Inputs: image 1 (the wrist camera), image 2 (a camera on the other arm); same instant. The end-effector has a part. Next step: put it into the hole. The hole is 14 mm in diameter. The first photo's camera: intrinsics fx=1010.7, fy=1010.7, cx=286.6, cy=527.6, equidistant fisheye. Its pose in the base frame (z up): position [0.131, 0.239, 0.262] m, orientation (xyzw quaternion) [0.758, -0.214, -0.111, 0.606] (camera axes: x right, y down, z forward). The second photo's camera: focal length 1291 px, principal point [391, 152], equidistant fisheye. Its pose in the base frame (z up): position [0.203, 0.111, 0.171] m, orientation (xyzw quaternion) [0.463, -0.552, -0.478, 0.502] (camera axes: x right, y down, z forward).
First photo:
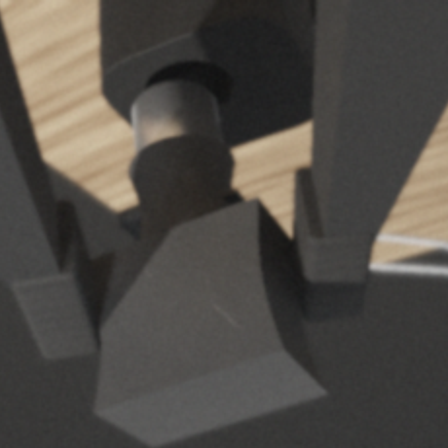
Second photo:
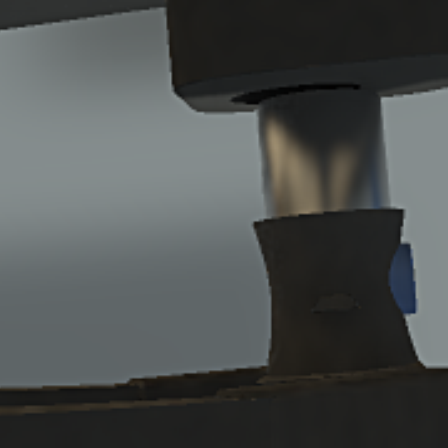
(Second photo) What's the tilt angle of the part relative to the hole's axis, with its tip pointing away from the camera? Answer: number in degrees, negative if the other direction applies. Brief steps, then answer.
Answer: If it were straight, the part would be seen about 83° from end-on
It's seen about 81° from end-on
Its tail end leans 83 - 81 = 2° closer to the camera, so its tip points farther from the camera
=> +2
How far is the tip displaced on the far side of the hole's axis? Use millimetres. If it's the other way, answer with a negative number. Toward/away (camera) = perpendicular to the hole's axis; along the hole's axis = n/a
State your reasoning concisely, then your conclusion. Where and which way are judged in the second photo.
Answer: The second photo: tip at [318, 99], hole at [295, 93]
The first photo: tip at [173, 107], hole at [188, 89]
Let g be the gap along the axis, d the offset away from the second photo's camera, and s the offset to the right in the second photo
s ≈ 2.3 mm
In the second photo it looks 0.9 mm out along the axis: 0.99 g + 0.12 d = 0.9
In the first photo it looks -2.6 mm across the axis (right is positive): -0.93 d + 0.37 s = -2.6
Solving: g = 0.5 mm, d = 3.7 mm
=> +3.7
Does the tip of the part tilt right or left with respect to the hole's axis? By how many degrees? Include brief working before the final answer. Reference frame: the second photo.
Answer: Tip at [318, 99]
20 mm back along its center line: [334, 283]
If it were straight, that would be at [338, 282]
The difference has a component of 3.8 px left
At about 9.28 px/mm, that's 3.8 / 9.28 = 0.4 mm
Its tail end leans asin(0.4 / 20) = 1° that way, so its tip points right
=> Right, 1°
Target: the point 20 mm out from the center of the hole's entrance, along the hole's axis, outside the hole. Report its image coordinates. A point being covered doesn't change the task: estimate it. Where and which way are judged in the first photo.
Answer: [198, 191]
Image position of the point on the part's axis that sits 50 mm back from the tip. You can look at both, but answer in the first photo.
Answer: [210, 383]
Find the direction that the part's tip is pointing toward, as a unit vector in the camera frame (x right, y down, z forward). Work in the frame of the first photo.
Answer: [-0.15, -0.95, 0.28]
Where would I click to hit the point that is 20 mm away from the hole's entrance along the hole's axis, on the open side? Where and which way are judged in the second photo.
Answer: [316, 282]
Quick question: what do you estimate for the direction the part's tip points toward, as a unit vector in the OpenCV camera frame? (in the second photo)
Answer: [-0.09, -0.99, 0.11]
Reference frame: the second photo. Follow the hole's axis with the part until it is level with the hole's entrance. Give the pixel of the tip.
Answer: [317, 95]
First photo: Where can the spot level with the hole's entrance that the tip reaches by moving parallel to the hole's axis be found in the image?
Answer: [173, 104]
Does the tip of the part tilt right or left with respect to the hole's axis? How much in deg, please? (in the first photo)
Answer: Left, 2°
